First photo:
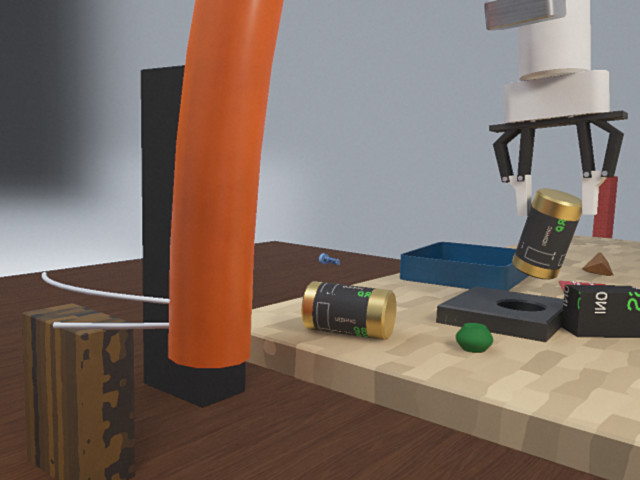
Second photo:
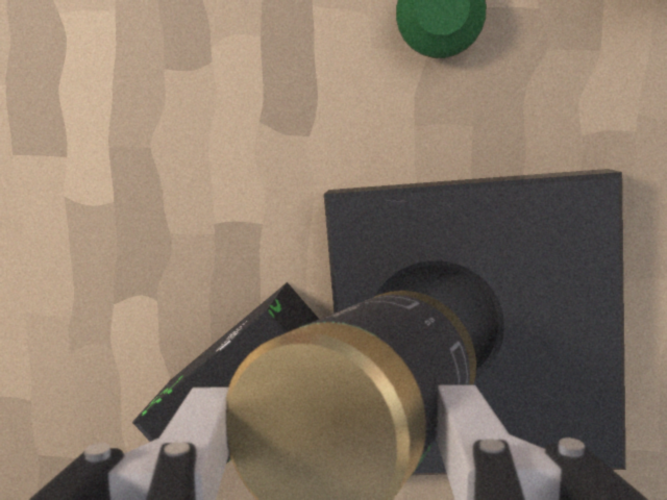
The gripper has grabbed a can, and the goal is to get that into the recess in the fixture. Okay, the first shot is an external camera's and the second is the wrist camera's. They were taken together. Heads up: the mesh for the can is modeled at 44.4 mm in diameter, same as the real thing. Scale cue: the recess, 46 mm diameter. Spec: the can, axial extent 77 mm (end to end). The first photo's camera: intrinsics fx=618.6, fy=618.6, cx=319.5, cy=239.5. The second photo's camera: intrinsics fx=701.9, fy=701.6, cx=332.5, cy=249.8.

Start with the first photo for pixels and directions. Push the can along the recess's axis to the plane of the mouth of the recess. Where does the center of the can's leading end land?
[531, 306]
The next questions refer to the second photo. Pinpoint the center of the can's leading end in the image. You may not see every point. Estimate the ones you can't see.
[407, 359]
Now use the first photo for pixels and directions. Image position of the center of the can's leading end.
[534, 269]
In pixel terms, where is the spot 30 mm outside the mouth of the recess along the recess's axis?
[523, 275]
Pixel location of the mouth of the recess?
[521, 304]
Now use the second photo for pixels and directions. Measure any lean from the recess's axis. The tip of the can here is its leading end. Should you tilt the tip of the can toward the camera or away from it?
toward
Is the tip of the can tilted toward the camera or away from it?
away
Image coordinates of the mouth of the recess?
[435, 327]
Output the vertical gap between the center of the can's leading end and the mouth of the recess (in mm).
36.8 mm
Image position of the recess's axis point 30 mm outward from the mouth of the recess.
[438, 353]
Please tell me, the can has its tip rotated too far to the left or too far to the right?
Too far to the right.
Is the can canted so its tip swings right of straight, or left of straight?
Right
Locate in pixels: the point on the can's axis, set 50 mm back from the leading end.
[351, 401]
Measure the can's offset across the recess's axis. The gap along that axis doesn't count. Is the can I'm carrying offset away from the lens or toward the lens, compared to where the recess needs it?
It's offset toward the lens.
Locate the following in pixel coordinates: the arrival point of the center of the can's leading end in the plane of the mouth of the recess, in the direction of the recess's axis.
[407, 326]
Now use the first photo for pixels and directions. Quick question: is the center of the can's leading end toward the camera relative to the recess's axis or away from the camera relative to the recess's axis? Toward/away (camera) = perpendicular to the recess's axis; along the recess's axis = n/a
Toward
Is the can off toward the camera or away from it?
toward
